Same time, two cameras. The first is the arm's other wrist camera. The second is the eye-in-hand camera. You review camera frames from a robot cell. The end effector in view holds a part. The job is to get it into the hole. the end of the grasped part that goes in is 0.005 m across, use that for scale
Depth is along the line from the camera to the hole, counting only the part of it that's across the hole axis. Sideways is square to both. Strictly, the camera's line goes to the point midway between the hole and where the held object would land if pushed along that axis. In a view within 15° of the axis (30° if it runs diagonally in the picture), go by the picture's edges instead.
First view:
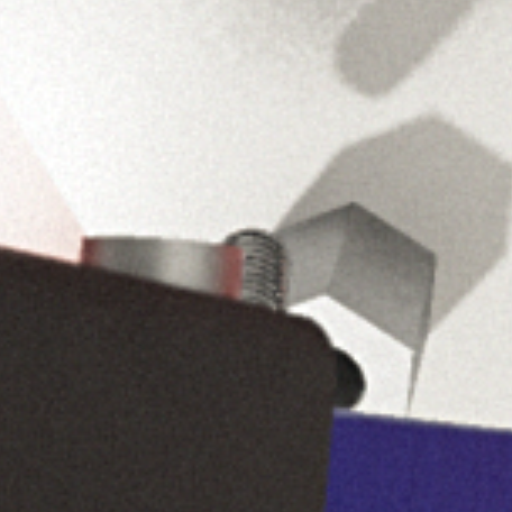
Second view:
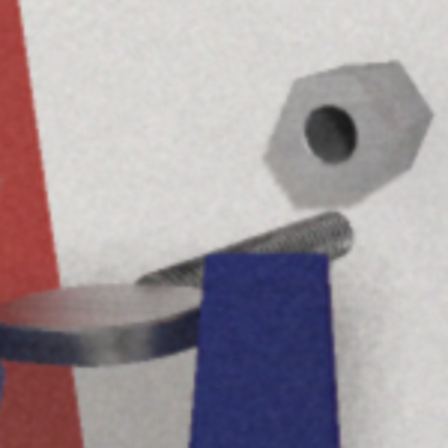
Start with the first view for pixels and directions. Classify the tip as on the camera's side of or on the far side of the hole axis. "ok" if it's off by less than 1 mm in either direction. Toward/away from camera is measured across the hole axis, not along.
camera's side
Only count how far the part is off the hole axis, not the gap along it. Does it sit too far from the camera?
No.
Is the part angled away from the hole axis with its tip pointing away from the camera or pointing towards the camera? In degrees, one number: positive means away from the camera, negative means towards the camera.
5.0
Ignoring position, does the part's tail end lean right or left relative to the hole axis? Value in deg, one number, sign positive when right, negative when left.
6.5
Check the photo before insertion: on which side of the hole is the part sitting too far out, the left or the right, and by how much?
The left, 6.5 mm
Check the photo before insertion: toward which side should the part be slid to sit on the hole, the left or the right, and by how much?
The right, 6.5 mm
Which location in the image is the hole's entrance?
[319, 381]
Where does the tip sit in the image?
[252, 260]
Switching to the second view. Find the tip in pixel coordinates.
[335, 233]
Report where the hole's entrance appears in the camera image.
[329, 134]
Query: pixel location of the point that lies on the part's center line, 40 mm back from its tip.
[54, 338]
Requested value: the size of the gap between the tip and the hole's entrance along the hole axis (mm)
0.5 mm
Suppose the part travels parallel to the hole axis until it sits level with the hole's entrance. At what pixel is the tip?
[337, 232]
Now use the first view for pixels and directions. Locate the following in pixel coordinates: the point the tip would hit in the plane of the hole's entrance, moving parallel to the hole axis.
[254, 256]
